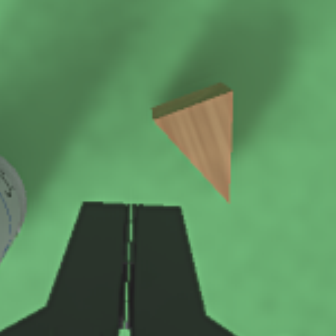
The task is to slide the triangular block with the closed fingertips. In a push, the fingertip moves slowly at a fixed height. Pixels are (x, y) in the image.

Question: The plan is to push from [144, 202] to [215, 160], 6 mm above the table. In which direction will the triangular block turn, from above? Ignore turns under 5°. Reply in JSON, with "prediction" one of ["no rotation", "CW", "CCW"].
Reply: {"prediction": "CCW"}
